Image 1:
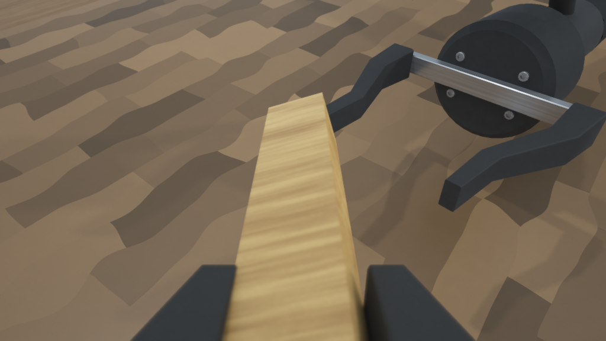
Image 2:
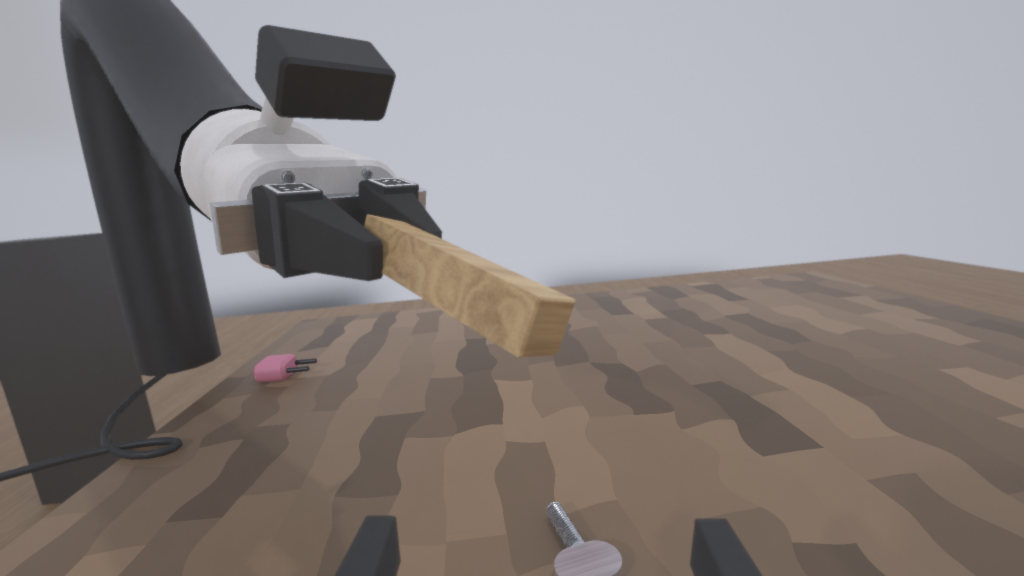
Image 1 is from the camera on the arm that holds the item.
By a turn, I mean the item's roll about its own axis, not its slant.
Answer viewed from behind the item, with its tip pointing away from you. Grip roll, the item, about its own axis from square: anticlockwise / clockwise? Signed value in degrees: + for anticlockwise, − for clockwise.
17
